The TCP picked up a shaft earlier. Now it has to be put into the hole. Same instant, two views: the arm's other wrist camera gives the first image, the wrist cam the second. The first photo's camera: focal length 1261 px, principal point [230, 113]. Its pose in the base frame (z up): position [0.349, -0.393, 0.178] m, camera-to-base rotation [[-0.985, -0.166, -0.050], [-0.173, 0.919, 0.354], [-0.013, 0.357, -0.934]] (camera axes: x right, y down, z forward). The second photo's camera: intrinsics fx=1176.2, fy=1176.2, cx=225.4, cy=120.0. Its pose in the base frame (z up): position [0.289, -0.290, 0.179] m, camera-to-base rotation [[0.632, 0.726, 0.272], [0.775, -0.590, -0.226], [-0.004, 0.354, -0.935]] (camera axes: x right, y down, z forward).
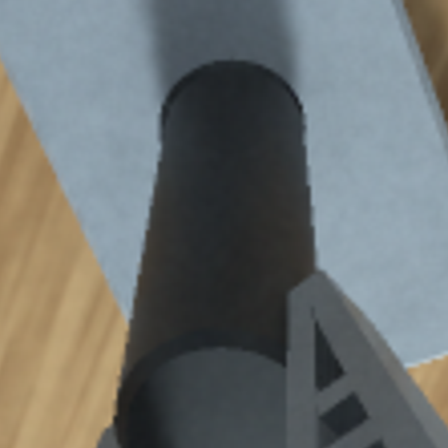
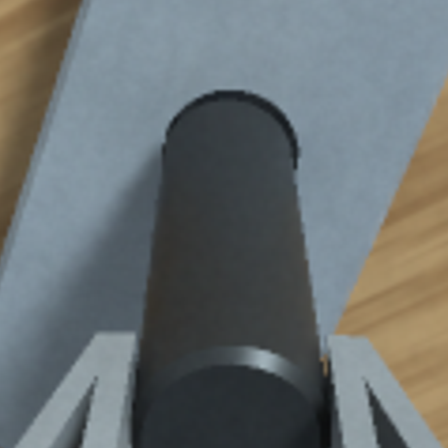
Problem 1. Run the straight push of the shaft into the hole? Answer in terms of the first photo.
Yes. It's lined up and straight, so guide it straight in.
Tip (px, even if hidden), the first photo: [234, 131]
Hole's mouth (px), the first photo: [232, 129]
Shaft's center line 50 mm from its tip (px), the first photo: [226, 326]
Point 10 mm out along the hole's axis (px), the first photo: [231, 158]
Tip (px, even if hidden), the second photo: [227, 158]
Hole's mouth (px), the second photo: [230, 154]
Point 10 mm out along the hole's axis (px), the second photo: [230, 181]
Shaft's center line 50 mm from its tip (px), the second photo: [229, 342]
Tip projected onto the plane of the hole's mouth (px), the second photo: [227, 154]
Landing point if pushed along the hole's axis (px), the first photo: [234, 127]
